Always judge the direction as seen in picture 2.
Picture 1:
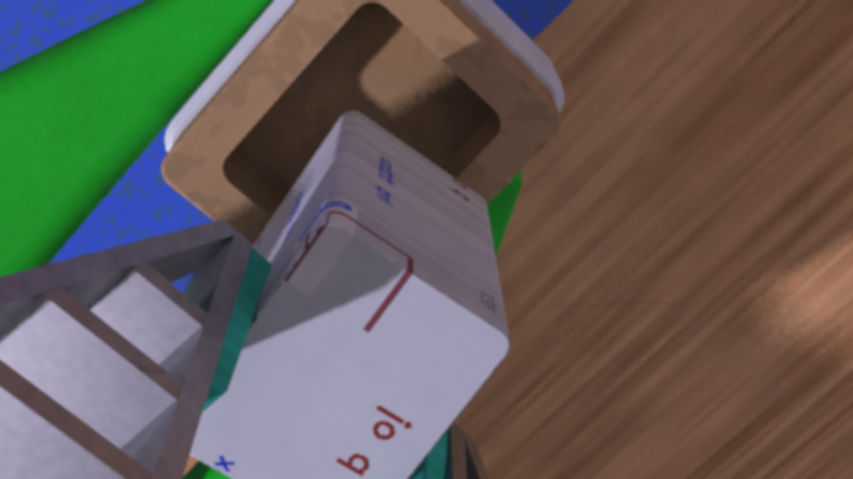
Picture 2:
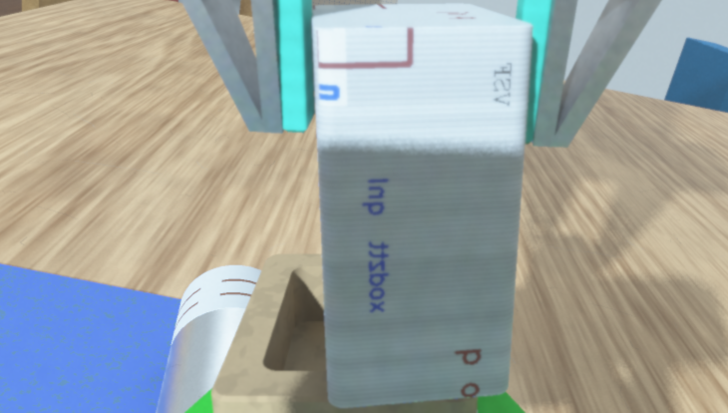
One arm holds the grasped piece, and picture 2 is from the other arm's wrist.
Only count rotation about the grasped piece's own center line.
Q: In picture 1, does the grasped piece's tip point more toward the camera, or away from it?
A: away

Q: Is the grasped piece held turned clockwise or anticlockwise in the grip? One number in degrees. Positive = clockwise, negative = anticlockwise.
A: -11
